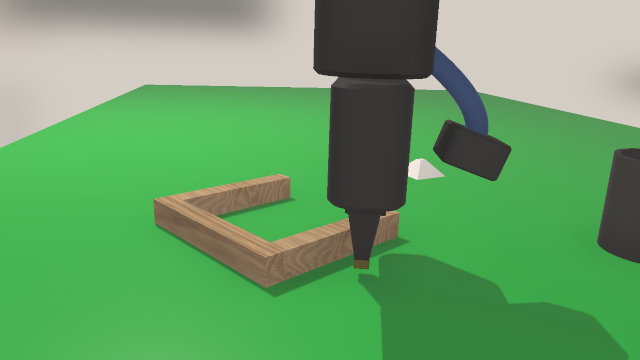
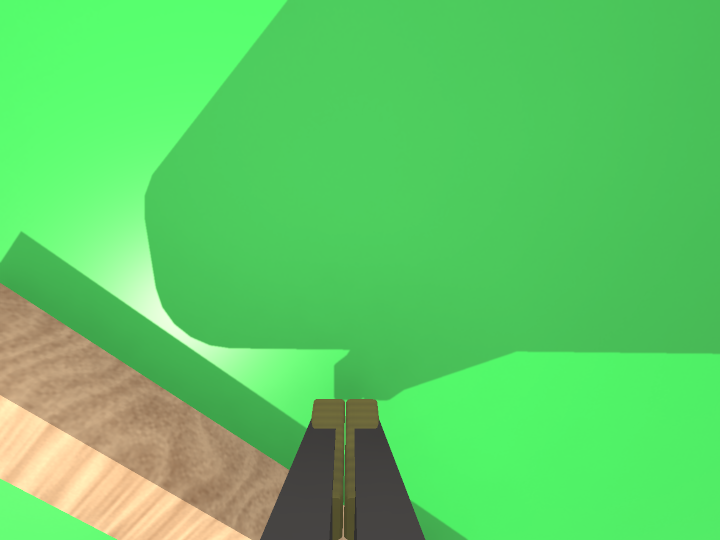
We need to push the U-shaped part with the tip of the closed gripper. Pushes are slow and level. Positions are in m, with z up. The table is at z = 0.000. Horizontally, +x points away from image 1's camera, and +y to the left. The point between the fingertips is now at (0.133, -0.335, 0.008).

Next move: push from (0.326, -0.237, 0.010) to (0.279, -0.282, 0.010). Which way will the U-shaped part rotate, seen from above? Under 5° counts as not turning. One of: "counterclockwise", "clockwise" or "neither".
clockwise
